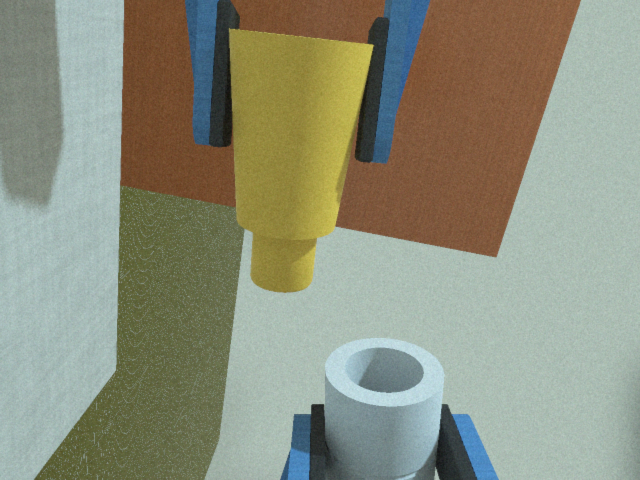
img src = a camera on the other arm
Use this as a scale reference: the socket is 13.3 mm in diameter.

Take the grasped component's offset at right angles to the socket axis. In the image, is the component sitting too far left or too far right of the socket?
Left
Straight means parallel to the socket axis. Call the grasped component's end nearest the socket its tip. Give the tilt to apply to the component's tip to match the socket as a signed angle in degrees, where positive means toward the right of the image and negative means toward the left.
+6°
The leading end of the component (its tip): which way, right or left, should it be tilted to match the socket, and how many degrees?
Right, 6°
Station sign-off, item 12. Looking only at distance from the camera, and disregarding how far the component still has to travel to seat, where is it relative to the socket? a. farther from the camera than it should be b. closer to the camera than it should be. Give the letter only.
a
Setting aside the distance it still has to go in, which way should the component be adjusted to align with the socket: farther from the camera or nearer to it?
Nearer
